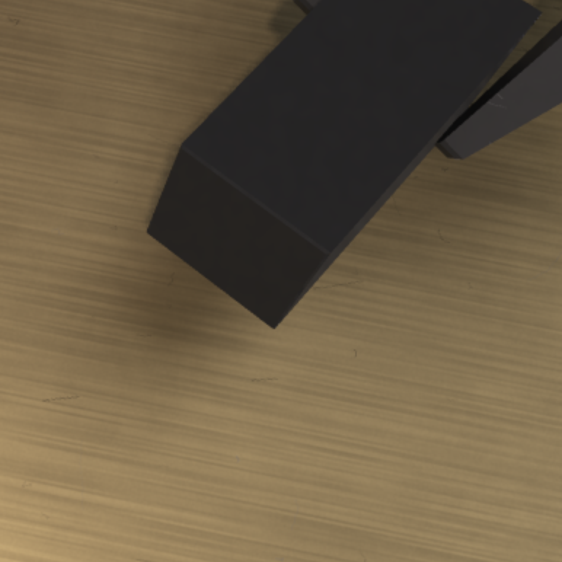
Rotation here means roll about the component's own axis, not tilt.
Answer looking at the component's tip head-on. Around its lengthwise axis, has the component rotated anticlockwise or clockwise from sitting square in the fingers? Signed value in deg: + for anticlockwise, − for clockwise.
16

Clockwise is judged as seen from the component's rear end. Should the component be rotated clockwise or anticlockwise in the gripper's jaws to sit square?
anticlockwise

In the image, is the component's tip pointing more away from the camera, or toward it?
toward

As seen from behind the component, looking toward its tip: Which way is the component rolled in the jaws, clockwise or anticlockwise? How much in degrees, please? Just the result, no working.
clockwise, 16°
